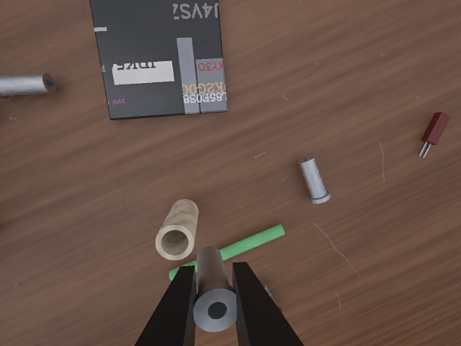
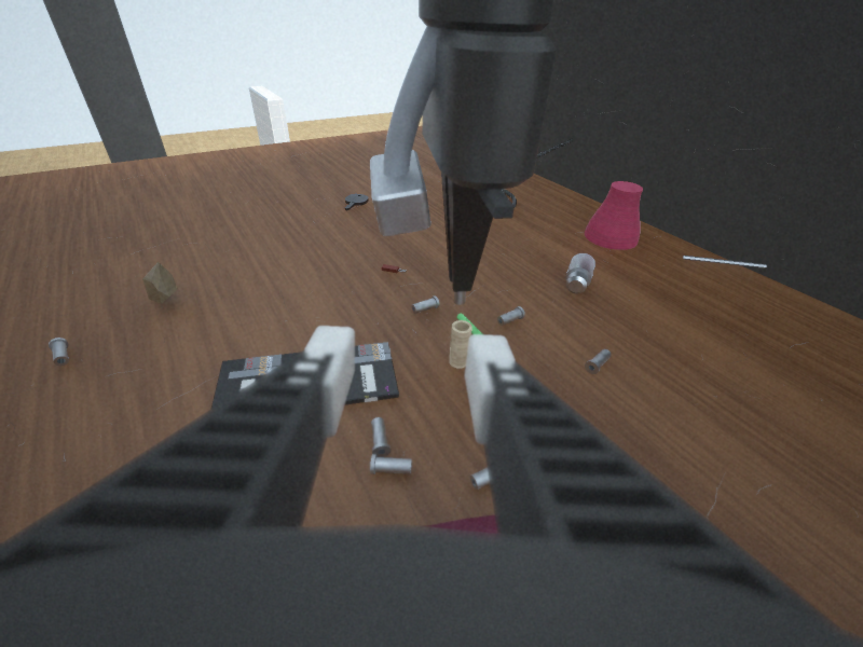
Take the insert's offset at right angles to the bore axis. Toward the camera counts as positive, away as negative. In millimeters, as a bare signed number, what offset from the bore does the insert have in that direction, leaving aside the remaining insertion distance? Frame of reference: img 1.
2
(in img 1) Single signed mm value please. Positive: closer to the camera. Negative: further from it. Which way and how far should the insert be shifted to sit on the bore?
-2
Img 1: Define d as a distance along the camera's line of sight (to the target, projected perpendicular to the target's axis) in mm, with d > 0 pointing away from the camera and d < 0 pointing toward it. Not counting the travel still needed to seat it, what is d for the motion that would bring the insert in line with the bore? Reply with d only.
2
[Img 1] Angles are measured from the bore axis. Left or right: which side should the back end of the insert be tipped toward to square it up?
Left
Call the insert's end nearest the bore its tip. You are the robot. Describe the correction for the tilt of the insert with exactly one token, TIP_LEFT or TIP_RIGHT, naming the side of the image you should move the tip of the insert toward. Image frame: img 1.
TIP_RIGHT
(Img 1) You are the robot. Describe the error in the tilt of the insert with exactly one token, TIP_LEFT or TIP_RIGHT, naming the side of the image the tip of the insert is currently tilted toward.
TIP_LEFT
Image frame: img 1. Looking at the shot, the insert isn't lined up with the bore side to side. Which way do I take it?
Left
